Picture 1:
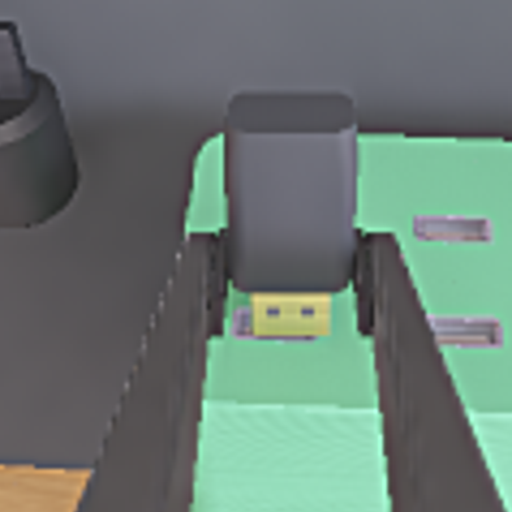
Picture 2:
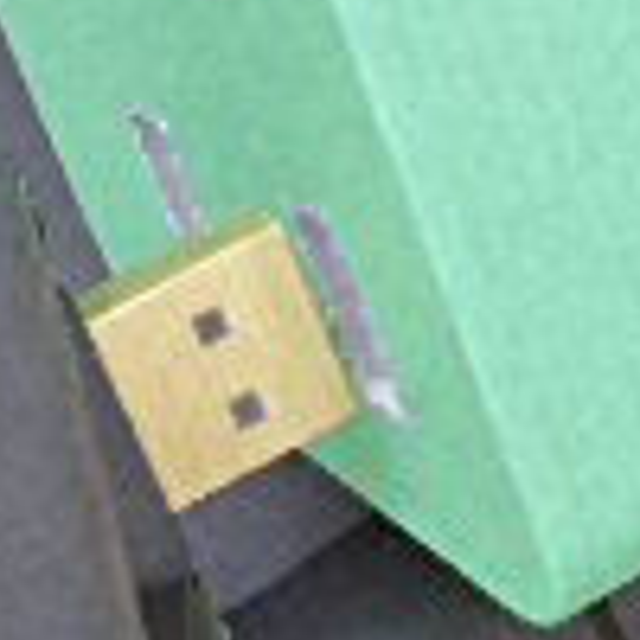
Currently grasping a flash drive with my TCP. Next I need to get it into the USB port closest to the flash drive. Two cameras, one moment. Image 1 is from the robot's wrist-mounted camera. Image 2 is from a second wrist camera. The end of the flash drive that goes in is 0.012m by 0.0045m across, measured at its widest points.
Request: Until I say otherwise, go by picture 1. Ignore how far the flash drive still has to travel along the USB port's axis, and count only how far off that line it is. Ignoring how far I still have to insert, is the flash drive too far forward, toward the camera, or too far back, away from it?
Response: It's too far forward.
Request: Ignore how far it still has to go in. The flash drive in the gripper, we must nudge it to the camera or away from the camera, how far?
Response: Away from the camera, 2.3 mm.
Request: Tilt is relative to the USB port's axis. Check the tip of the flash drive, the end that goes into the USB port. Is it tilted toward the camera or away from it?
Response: Toward the camera
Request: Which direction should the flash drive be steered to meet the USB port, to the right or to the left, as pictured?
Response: It should be steered to the left.
